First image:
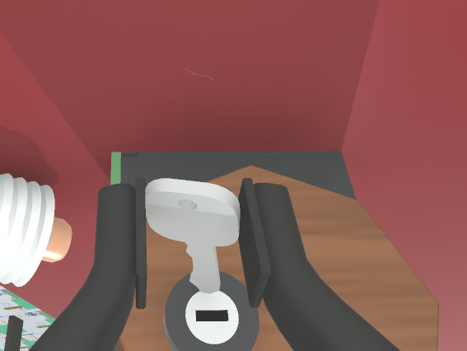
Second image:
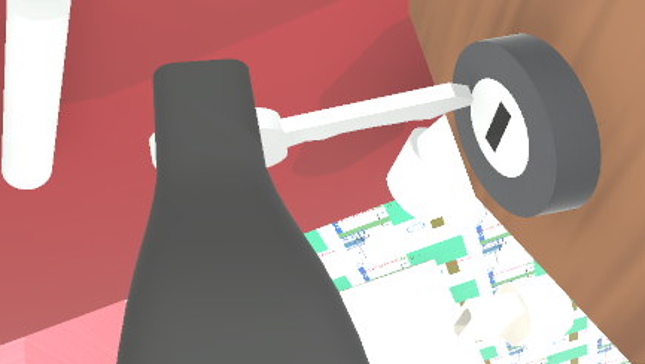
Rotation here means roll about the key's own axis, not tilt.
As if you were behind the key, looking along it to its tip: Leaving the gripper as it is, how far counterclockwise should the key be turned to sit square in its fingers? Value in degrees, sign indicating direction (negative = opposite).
15

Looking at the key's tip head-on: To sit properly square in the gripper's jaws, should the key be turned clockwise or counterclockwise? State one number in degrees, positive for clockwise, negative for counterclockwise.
15
